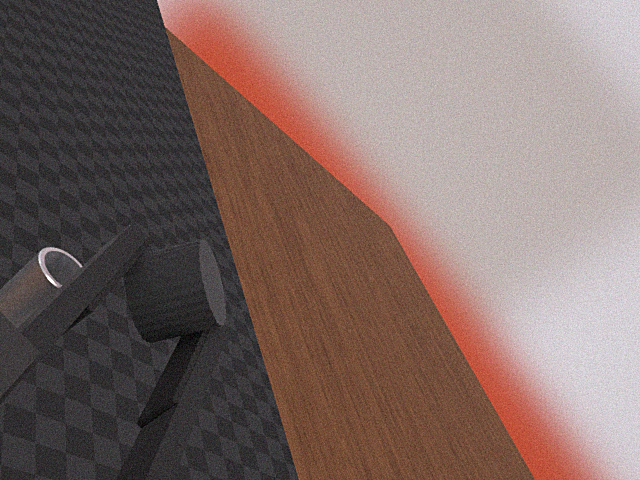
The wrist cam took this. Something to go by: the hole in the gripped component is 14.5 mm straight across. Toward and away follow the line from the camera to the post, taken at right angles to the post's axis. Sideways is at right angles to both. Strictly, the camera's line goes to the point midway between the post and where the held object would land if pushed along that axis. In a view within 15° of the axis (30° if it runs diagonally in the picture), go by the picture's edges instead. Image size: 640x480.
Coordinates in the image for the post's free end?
(66, 270)
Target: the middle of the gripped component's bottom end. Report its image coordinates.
(141, 299)
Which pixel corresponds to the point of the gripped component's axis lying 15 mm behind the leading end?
(206, 283)
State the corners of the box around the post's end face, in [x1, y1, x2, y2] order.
[39, 246, 91, 295]
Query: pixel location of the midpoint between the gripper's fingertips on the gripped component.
(169, 286)
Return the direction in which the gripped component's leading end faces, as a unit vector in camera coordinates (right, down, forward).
[-0.97, 0.23, 0.05]
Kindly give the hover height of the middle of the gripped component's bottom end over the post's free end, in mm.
8.1 mm
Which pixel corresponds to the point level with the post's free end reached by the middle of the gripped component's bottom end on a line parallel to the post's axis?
(117, 320)
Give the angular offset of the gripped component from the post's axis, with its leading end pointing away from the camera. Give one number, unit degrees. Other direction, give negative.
-7
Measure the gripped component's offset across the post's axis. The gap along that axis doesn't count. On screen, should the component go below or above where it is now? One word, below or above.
above
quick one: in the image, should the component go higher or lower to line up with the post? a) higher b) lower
a
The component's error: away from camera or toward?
Away from the camera.
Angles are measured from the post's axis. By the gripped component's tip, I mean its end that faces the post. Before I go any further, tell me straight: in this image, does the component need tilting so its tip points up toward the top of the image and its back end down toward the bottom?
No
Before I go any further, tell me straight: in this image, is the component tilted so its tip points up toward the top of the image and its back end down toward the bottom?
Yes
